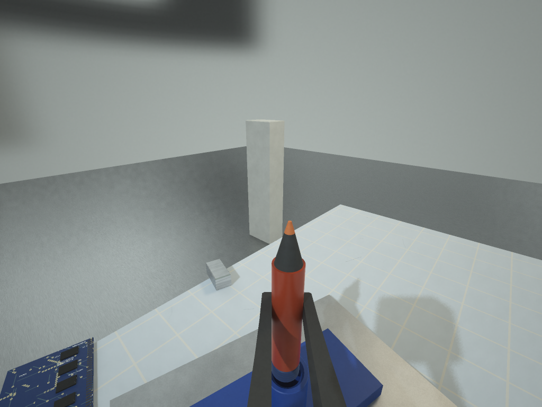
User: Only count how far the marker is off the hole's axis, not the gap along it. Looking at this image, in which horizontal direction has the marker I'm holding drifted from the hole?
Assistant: To the left.
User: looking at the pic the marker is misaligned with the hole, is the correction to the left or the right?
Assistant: to the right
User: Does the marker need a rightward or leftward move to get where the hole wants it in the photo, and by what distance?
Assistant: Rightward, 0.8 mm
